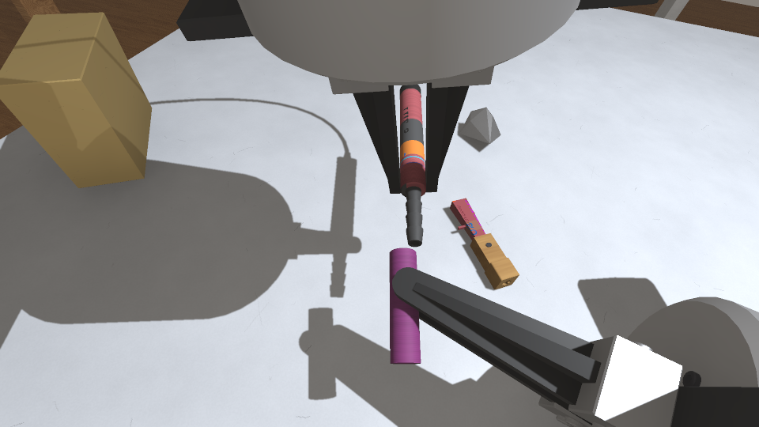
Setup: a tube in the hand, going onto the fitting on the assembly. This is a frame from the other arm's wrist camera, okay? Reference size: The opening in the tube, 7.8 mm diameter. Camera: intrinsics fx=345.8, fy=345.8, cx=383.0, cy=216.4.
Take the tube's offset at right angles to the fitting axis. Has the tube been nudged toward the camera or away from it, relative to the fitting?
Toward it
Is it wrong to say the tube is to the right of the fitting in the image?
Yes
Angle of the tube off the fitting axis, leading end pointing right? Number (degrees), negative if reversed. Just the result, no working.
-1
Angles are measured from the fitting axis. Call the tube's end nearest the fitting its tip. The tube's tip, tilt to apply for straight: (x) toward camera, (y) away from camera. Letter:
y
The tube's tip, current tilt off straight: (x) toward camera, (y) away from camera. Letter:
x
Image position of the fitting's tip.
(415,243)
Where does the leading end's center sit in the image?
(402,252)
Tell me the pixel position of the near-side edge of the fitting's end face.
(415,239)
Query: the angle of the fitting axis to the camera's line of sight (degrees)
60
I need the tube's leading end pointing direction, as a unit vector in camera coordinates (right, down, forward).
[0.00, -0.90, 0.43]
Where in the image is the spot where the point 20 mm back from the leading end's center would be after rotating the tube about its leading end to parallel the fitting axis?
(403,301)
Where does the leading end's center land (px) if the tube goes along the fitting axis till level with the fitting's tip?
(402,238)
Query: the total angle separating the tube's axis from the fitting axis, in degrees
9
